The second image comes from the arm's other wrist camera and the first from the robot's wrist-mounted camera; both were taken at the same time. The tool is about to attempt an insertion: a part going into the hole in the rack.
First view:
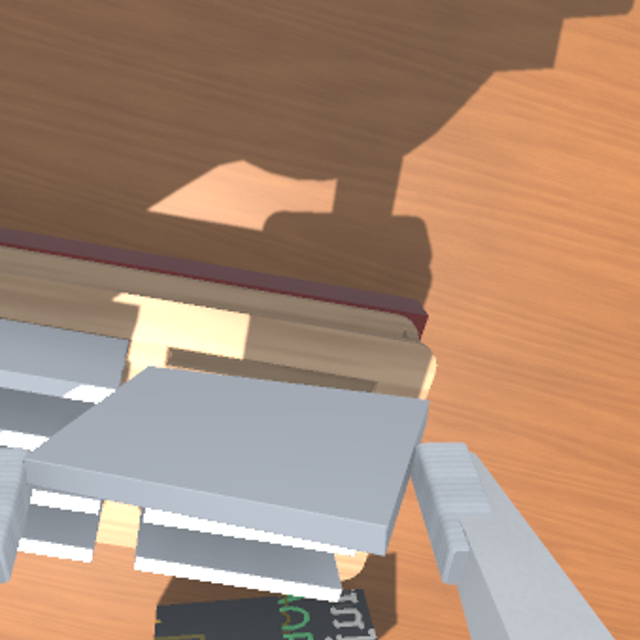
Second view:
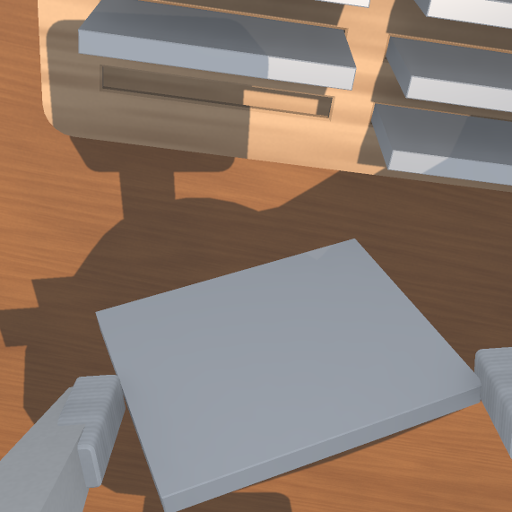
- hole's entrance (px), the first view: [270, 374]
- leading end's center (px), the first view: [278, 392]
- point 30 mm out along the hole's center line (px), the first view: [280, 430]
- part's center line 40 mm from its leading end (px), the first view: [202, 483]
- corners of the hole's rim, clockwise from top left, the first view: [169, 348], [375, 383], [370, 400], [165, 365]
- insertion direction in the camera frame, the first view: [0.05, -0.47, 0.88]
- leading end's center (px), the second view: [231, 282]
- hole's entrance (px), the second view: [217, 93]
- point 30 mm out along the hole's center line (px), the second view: [210, 141]
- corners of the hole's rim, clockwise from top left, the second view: [101, 67], [332, 98], [328, 119], [101, 89]
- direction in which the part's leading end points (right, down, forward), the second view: [-0.37, -0.61, 0.70]
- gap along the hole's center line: 51.9 mm
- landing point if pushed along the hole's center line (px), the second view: [238, 174]
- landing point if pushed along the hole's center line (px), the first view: [260, 299]

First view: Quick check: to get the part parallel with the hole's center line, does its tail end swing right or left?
right

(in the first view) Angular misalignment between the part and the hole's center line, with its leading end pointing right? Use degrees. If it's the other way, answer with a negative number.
20

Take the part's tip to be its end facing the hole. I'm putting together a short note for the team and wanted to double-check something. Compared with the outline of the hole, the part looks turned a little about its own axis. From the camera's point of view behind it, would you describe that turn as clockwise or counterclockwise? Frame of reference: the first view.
Counterclockwise

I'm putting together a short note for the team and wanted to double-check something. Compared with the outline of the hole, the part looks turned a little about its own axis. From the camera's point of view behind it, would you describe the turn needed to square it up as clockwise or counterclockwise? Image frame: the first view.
Clockwise

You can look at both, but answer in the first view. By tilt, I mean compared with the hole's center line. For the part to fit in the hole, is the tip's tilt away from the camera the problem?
Yes

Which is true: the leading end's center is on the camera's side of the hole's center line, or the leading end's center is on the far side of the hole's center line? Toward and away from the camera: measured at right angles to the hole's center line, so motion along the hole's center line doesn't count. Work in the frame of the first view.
camera's side

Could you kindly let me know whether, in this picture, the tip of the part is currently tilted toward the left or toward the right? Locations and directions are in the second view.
The tip is tilted toward the left.

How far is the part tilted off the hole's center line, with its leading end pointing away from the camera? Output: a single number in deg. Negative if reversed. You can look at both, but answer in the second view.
-1

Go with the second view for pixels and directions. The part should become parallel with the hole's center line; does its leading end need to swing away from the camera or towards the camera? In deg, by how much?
away, 1°
